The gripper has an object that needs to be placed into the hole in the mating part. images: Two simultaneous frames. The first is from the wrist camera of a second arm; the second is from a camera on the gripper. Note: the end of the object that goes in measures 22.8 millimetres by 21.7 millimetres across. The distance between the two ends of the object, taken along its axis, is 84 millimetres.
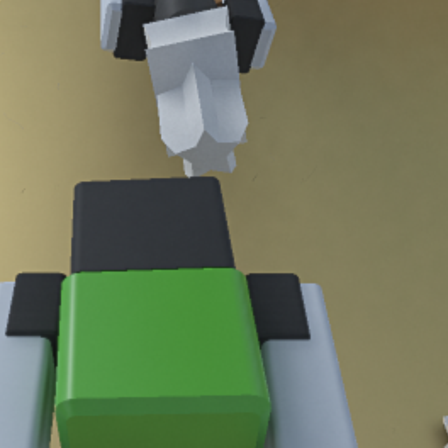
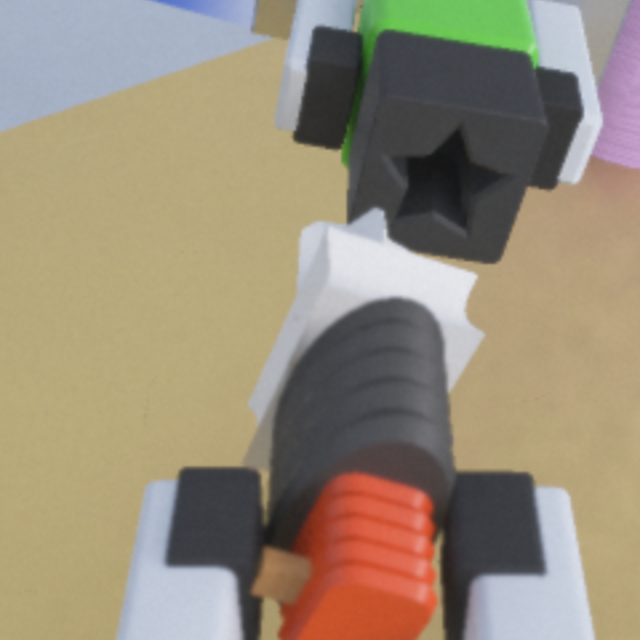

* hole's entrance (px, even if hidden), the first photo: (146, 233)
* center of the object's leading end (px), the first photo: (208, 156)
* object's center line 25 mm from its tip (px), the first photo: (199, 102)
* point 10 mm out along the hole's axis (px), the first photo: (145, 205)
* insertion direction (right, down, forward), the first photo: [-0.03, 0.69, -0.73]
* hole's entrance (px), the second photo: (442, 185)
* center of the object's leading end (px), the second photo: (356, 247)
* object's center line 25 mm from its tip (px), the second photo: (355, 336)
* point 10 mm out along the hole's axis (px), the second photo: (445, 214)
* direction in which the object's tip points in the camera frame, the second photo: [0.08, -0.67, 0.74]
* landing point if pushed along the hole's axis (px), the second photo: (357, 165)
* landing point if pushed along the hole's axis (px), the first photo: (220, 226)
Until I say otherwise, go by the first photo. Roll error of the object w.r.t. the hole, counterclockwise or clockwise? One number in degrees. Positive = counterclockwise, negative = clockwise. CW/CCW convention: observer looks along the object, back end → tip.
-10
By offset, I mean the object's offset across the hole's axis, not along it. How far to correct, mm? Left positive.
17.3 mm
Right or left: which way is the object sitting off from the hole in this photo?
right
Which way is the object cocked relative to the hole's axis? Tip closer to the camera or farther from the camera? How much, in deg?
1° farther
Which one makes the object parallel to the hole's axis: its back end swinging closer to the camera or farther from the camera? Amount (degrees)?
1° farther
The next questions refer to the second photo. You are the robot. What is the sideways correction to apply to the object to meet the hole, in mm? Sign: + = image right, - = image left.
+16.3 mm
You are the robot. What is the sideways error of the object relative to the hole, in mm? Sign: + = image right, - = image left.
-16.3 mm
